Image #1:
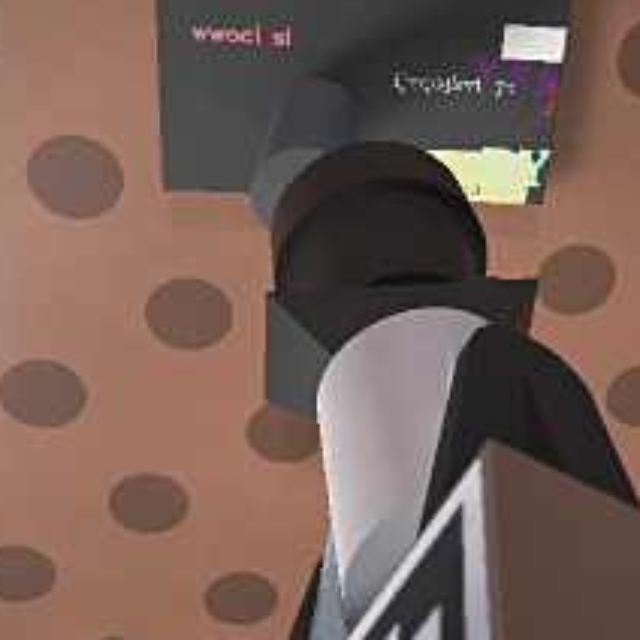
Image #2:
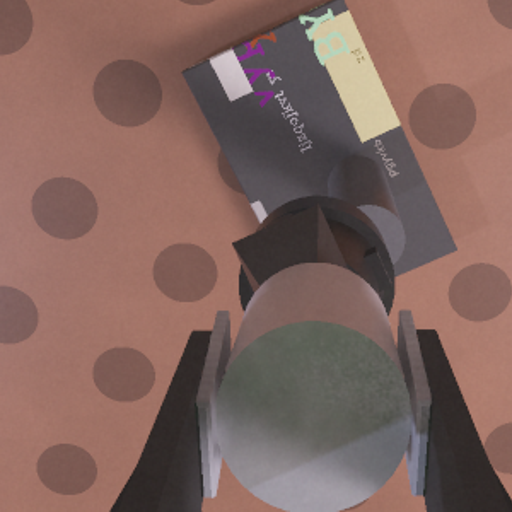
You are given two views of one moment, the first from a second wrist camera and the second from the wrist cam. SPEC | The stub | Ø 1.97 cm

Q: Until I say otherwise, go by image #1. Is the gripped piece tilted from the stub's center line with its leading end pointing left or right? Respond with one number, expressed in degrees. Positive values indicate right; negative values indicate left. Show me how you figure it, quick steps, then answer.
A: Leading end at [371, 228]
30 mm back along its center line: [409, 357]
If it were straight, that would be at [372, 345]
The difference has a component of 38.8 px right
At about 8.26 px/mm, that's 38.8 / 8.26 = 4.7 mm
Its rear end leans asin(4.7 / 30) = 9° that way, so its leading end points left
Answer: -9
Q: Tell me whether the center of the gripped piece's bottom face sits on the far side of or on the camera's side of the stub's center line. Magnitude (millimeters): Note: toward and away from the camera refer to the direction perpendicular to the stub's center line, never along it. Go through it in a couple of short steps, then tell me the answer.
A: Image #1: leading end at [371, 228], stub at [303, 195]
Image #2: leading end at [317, 266], stub at [367, 240]
Let g be the gap along the axis, d the offset away from image #1's camera, and s the offset to the right in image #1
s ≈ 12.0 mm
In image #1 it looks 3.4 mm out along the axis: 0.44 g + 0.9 d - 0.08 s = 3.4
In image #2 it looks 3.4 mm out along the axis: 0.42 g - 0.19 d - 0.89 s = 3.4
Solving: g = 29.2 mm, d = -9.5 mm
Answer: 9.5 mm to the camera's side
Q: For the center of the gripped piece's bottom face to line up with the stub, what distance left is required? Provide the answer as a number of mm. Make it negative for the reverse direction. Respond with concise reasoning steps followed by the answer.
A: Leading end at [371, 228], stub at [303, 195]
Gap along the axis ≈ 29.3 mm
Pushed straight on, it lands at [371, 155]
Its miss has a component of 64.0 px right
Scale that way ≈ 5.34 px/mm
Offset = 64.0 / 5.34 = 12.0 mm
Answer: 12.0
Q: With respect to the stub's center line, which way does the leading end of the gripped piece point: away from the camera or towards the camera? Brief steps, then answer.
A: Leading end at [371, 228]
30 mm back along its center line: [409, 357]
If it were straight, that would be at [372, 345]
The difference has a component of 12.0 px away from the camera
At about 6.96 px/mm, that's 12.0 / 6.96 = 1.7 mm
Its rear end leans asin(1.7 / 30) = 3° that way, so its leading end points towards the camera
Answer: Towards
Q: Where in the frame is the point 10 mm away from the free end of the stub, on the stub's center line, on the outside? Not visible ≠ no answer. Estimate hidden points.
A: [299, 219]
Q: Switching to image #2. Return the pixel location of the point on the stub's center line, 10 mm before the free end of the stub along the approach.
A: [371, 257]
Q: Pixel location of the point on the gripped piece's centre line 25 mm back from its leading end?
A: [316, 310]
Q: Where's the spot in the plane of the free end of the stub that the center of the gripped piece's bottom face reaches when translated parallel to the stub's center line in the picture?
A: [317, 213]
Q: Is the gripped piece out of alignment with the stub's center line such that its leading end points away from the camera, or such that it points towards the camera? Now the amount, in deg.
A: 10° away
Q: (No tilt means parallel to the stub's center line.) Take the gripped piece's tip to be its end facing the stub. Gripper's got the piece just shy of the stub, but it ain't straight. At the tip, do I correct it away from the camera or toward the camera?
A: Toward
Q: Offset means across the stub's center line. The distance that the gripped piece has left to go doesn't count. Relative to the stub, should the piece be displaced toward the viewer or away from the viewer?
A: Away from the viewer
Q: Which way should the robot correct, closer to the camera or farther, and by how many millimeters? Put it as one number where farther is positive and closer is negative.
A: +8.7 mm
